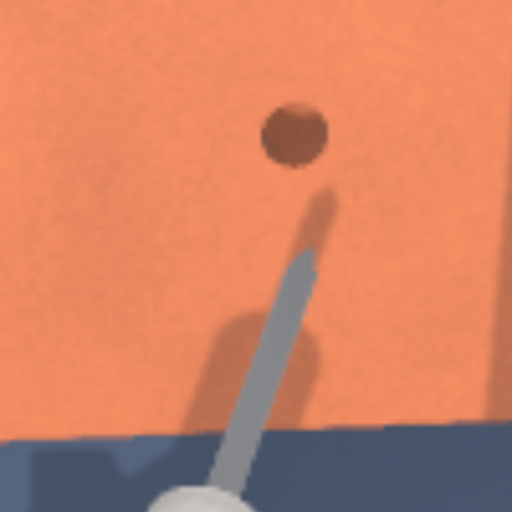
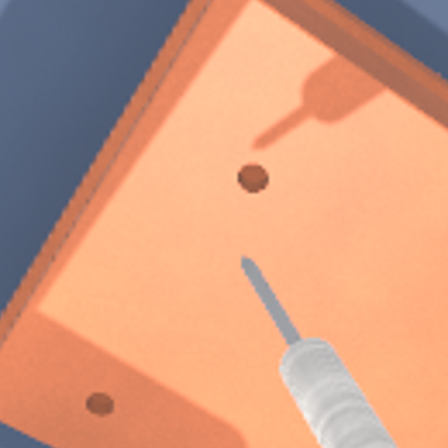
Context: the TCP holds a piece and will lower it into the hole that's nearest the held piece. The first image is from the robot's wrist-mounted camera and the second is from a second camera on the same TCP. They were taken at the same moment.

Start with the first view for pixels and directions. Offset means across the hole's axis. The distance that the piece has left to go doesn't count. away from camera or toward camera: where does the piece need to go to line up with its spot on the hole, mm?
away from camera, 1.6 mm

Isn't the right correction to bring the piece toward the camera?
No

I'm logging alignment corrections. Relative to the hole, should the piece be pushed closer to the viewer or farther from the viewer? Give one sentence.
It should be pushed farther from the viewer.

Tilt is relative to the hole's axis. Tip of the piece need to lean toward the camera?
No

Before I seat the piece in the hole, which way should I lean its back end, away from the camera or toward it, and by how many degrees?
Toward the camera, by 9 degrees.

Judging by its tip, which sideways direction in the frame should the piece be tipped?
Left
